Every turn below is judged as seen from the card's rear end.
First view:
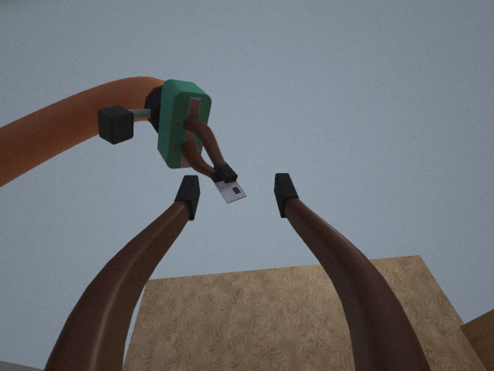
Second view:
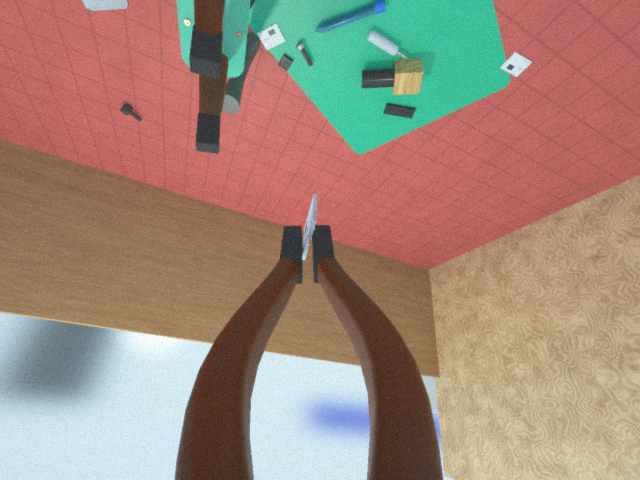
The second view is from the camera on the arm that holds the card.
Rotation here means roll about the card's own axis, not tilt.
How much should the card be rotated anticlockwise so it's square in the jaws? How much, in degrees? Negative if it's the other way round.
+15.0
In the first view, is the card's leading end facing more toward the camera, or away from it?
Toward
